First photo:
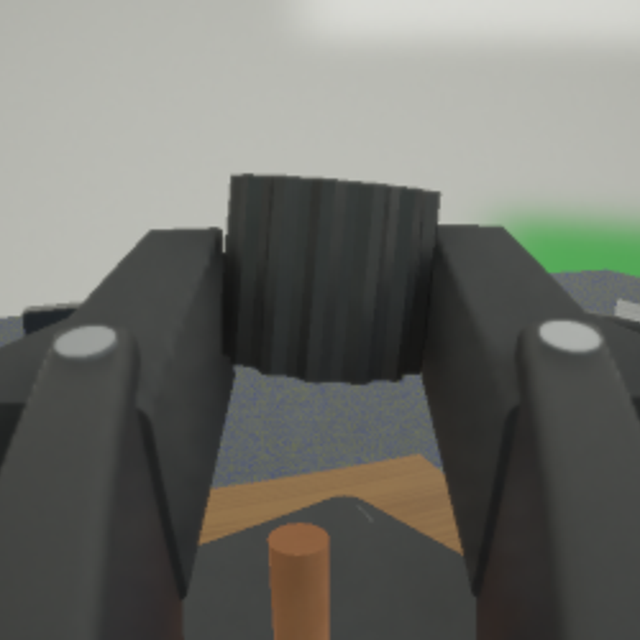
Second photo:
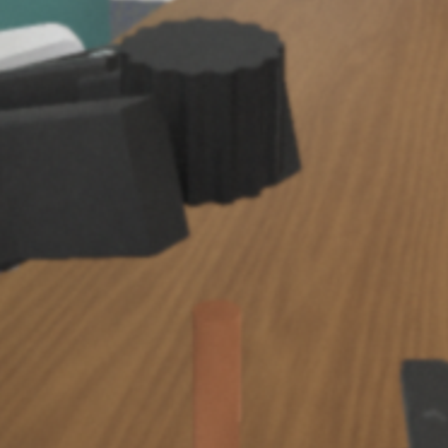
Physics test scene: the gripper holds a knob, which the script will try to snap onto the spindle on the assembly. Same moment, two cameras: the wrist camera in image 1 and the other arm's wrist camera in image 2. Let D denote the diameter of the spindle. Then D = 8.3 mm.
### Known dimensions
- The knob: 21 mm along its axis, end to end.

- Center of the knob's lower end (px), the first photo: [321, 355]
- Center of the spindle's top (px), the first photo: [298, 538]
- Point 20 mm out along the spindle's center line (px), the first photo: [294, 403]
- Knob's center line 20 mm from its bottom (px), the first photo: [335, 191]
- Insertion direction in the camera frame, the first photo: [0.02, 0.97, 0.25]
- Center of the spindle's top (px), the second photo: [216, 310]
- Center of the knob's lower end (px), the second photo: [204, 170]
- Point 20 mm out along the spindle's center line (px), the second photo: [216, 200]
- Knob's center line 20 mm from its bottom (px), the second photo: [202, 50]
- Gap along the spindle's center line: 26 mm
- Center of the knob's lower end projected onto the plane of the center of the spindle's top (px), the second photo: [204, 318]
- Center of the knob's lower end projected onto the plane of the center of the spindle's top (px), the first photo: [323, 539]
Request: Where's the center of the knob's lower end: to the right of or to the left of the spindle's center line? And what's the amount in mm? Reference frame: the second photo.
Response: Left, 2 mm
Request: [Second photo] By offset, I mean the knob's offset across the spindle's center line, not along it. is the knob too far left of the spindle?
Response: yes
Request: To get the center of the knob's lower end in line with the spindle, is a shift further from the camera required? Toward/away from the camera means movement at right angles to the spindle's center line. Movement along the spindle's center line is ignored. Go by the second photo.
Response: Yes
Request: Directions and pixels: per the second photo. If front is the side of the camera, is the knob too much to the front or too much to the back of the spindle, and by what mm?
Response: Too much to the front, 3 mm.
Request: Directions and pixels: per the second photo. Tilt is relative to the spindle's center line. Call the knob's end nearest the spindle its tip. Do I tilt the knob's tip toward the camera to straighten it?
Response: Yes.
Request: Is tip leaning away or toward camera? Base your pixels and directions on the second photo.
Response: away
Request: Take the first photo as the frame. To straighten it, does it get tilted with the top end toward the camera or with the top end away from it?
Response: Top toward
